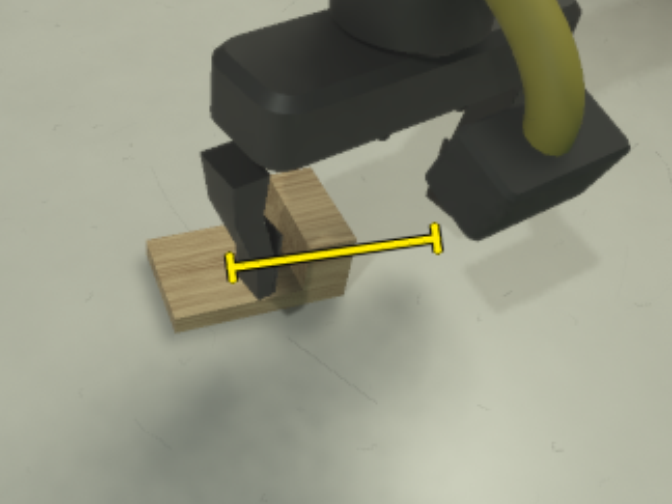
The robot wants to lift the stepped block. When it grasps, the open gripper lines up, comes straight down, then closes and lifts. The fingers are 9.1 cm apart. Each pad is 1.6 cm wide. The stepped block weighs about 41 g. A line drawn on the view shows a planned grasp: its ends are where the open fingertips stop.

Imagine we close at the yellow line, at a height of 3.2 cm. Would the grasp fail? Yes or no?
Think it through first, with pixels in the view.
Open fingertips: [231, 267] and [436, 238]
Way in: clear.
The fingers overlap it by 0.4 cm from their tips.
Width at the pads: 2.1 cm
Once gripped, the pads press on it head-on.
Weight: about 41 g
Center of mass: [269, 251], 2.9 cm horizontally from the middle of where it's gripped
The pads can hold that.
Answer: No
